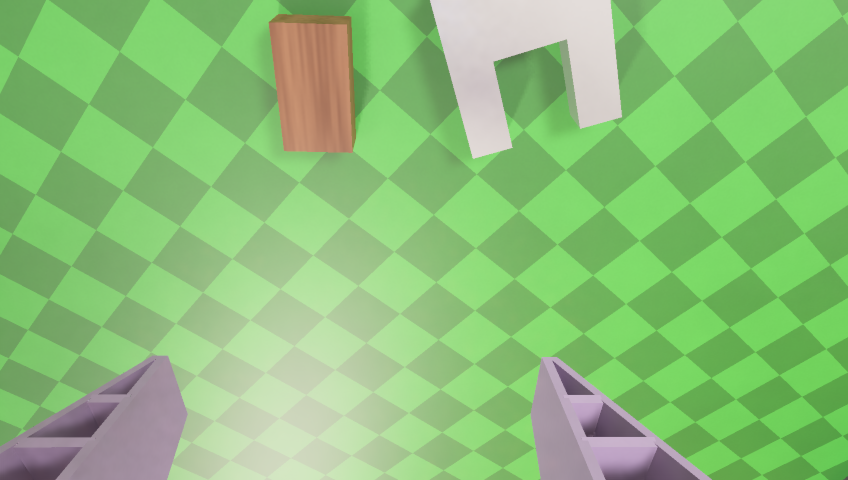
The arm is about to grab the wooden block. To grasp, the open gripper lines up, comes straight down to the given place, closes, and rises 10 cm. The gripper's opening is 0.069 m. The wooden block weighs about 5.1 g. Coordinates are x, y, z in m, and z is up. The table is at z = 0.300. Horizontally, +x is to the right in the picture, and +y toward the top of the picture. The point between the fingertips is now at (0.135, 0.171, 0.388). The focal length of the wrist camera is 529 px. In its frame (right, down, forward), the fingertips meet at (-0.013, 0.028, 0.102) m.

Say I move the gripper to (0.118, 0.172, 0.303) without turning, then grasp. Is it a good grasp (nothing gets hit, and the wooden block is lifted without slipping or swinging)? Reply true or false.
false
